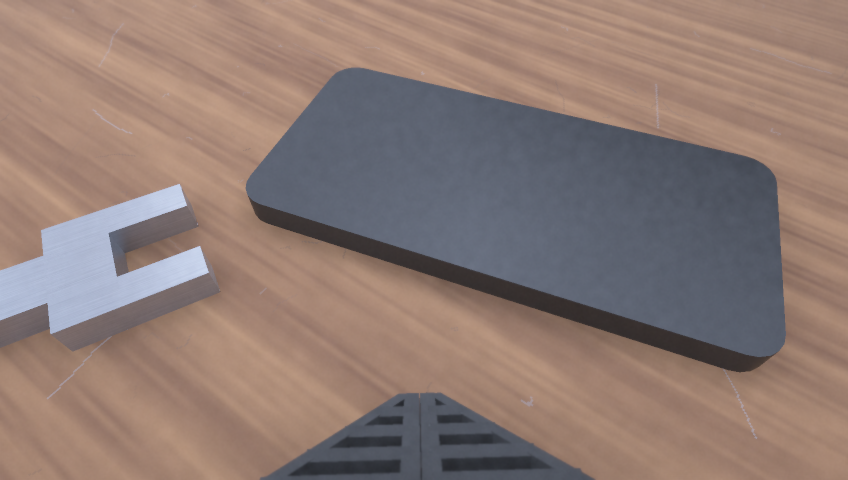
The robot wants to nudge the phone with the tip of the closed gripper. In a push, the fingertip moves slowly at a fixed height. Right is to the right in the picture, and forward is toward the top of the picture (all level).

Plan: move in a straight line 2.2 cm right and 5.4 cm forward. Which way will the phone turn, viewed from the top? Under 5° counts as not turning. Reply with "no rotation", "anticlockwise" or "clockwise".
no rotation

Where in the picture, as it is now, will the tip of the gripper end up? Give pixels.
[495, 227]

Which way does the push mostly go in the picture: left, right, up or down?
up

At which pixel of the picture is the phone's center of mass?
[509, 189]

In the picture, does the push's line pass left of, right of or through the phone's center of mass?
Through it
